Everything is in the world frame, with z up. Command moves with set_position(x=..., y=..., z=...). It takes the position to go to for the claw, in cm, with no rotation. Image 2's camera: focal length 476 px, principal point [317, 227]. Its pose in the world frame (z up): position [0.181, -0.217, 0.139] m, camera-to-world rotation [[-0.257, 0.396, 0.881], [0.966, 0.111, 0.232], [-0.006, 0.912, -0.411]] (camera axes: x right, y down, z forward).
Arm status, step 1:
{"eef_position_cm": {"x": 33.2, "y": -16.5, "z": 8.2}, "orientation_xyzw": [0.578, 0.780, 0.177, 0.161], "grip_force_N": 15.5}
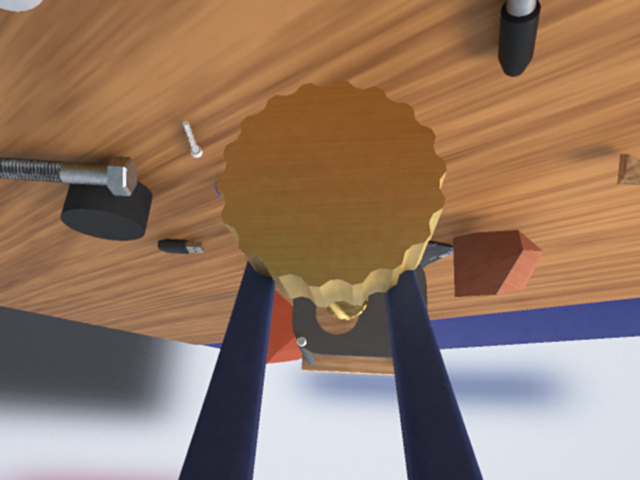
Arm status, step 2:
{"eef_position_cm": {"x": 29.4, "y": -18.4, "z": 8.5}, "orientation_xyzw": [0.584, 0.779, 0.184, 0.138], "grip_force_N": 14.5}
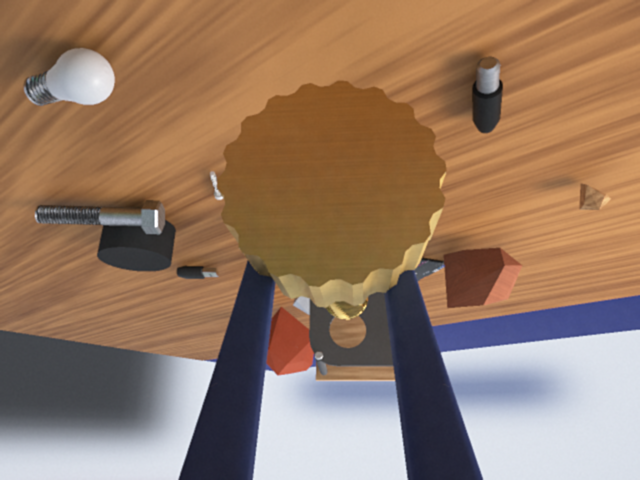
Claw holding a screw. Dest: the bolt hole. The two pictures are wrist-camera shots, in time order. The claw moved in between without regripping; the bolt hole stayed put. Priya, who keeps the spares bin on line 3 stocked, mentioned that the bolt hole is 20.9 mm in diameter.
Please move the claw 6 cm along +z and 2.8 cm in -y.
set_position(x=29.4, y=-21.2, z=14.5)

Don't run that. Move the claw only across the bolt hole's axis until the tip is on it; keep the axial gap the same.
set_position(x=29.4, y=-18.3, z=8.3)
